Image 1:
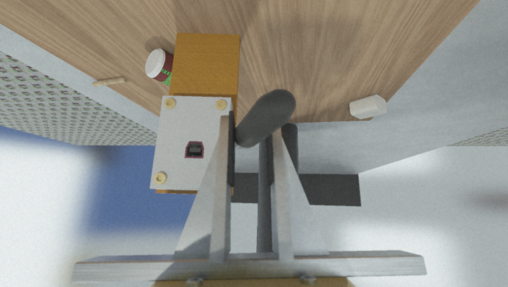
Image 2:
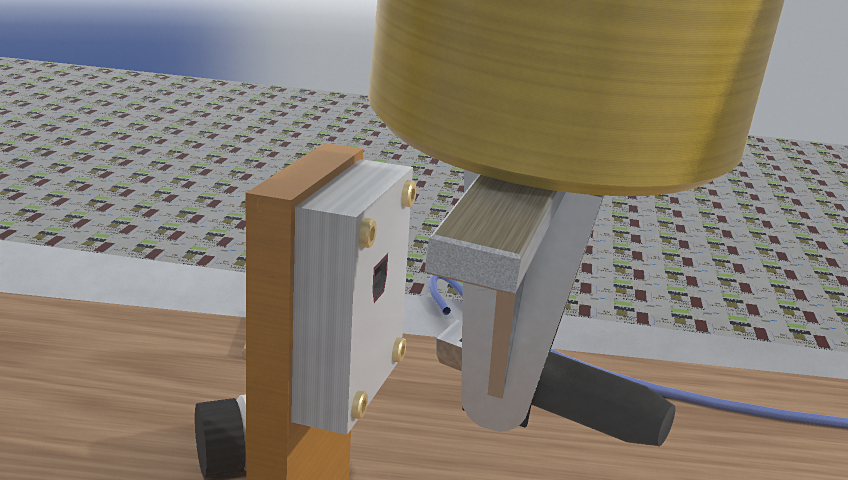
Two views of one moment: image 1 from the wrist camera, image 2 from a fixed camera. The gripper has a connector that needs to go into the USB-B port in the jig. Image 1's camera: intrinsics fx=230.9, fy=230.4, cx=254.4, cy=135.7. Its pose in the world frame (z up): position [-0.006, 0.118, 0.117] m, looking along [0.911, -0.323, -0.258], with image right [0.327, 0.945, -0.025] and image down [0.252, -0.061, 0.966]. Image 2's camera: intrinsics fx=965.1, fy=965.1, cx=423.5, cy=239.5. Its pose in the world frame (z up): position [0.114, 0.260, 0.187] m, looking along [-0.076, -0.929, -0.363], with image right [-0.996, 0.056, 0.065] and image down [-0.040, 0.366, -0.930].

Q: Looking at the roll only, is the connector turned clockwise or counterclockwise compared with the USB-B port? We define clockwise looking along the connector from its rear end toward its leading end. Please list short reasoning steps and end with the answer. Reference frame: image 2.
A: Across its leading end, its midline runs from (445, 328) to (445, 355)
Matched to the USB-B port, that would run from (447, 326) to (444, 357)
So it's rolled about 10° counterclockwise
=> counterclockwise

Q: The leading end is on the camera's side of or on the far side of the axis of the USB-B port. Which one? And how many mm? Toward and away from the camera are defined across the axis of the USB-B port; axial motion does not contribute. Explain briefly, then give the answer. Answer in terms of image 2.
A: Image 2: leading end at (445, 342), USB-B port at (379, 278)
Image 1: leading end at (239, 142), USB-B port at (194, 149)
Let g be the gap along the axis, d the offset away from image 2's camera, and s the offset downward in image 2
s ≈ 11.4 mm
In image 2 it looks 16.3 mm out along the axis: 0.96 g + 0.28 d - 0.01 s = 16.3
In image 1 it looks -13.4 mm out along the axis: 0.31 g + 0.93 d + 0.19 s = -13.4
Solving: g = 24.3 mm, d = -24.9 mm
=> camera's side, 24.9 mm

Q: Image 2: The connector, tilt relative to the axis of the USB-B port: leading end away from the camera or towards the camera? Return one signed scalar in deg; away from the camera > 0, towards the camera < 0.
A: 15
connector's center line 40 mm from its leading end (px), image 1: (269, 113)
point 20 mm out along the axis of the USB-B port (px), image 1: (185, 141)
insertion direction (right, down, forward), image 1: [-0.01, 0.26, 0.97]
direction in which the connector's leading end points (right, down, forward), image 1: [-0.30, 0.26, 0.92]
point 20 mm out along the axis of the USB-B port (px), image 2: (458, 293)
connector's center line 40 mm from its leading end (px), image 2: (618, 407)
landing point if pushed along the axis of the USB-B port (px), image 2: (339, 321)
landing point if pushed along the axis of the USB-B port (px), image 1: (241, 152)

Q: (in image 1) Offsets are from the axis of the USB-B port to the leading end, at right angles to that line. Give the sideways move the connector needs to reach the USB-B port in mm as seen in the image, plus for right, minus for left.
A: -27.2 mm
